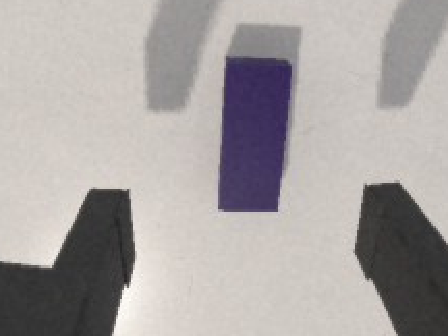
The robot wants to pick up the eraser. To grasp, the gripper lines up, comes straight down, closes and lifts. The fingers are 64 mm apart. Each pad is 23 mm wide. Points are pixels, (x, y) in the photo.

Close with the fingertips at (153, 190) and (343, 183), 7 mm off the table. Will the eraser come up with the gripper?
Yes.
